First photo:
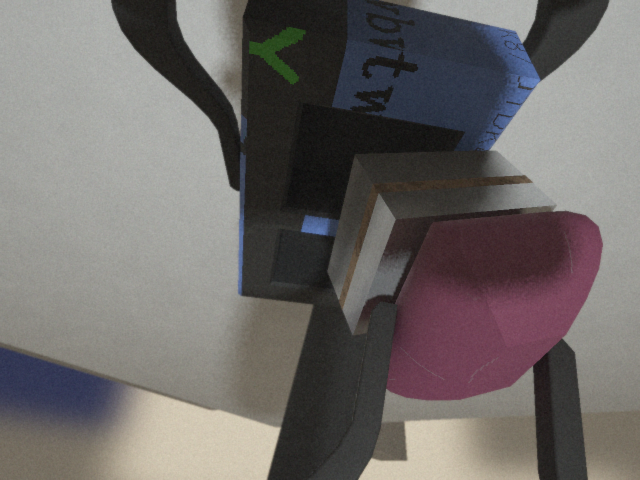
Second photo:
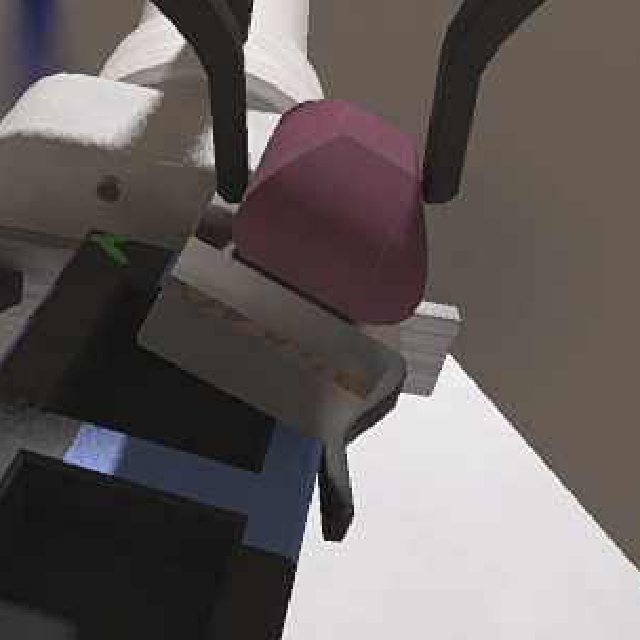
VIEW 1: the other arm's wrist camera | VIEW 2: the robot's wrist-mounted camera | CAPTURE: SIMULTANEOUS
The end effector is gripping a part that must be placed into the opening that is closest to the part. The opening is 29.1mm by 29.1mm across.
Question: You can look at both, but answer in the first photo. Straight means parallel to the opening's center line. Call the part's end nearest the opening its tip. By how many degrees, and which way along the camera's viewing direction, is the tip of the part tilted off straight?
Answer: 6° away from the camera
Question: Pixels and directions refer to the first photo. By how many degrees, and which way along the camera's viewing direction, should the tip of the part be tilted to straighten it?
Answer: 6° toward the camera
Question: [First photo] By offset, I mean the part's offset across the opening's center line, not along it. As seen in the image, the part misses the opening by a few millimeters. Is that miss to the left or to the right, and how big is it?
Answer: To the right, 8.1 mm
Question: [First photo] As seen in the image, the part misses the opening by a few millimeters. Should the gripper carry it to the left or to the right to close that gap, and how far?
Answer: To the left, 8.1 mm
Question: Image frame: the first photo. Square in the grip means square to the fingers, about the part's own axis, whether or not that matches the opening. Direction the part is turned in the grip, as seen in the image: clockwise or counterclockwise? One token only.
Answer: clockwise
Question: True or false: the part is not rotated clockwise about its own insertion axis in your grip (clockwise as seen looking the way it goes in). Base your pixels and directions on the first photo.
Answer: False
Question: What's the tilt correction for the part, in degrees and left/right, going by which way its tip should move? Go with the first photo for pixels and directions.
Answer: 20° right
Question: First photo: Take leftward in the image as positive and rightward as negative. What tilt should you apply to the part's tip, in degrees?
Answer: -20°
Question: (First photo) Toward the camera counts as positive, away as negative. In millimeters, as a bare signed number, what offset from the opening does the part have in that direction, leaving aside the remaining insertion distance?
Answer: -2.7
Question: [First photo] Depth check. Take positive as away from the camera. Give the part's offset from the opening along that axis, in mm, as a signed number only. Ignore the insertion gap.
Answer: +2.7
